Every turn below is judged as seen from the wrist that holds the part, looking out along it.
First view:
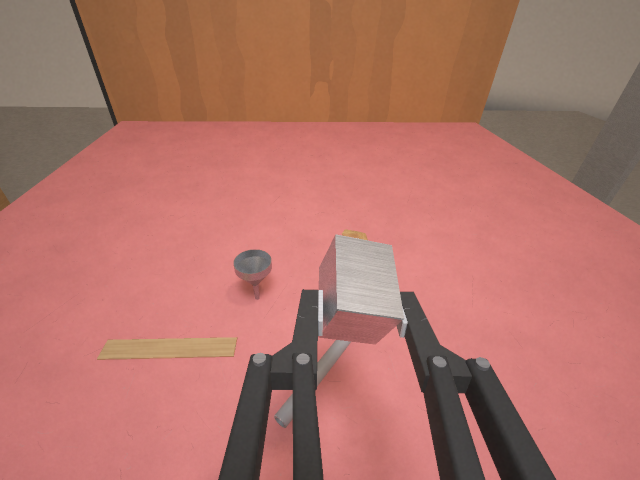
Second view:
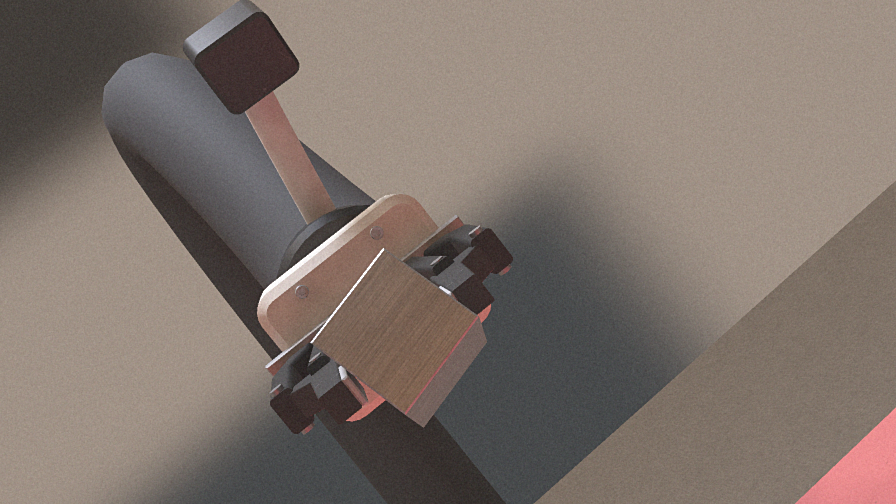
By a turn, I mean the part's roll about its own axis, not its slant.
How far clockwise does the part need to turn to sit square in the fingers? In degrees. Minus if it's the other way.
-15

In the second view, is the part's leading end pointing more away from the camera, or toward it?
Toward
